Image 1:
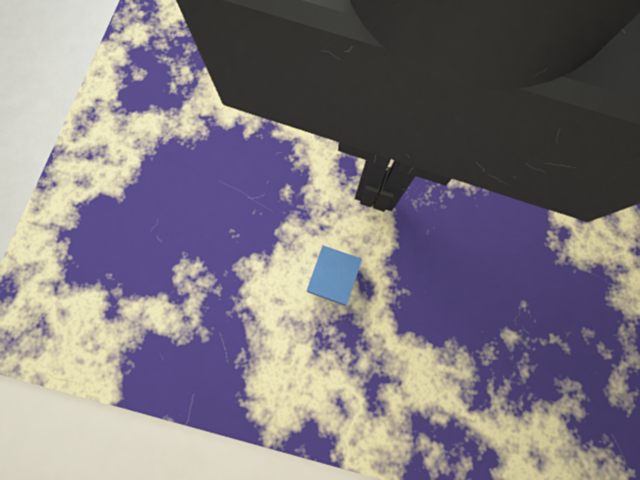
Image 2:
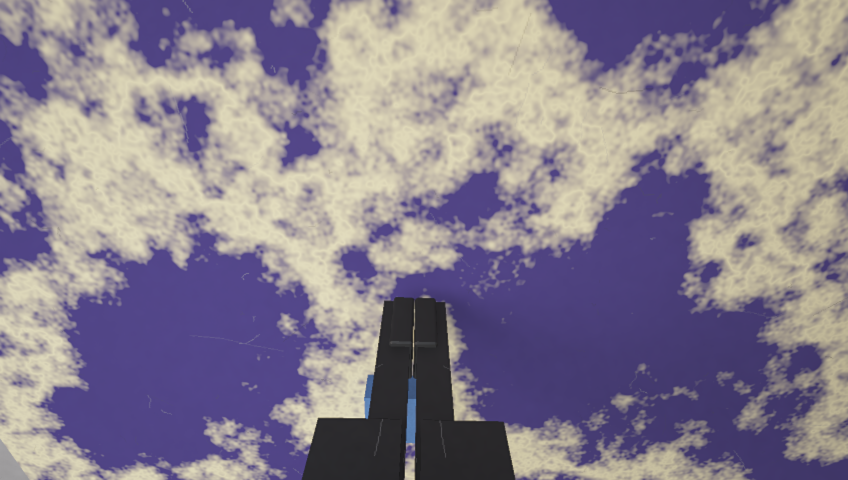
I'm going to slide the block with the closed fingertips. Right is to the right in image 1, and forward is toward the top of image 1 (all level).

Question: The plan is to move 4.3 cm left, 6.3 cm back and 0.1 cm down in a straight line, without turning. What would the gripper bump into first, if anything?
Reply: The block
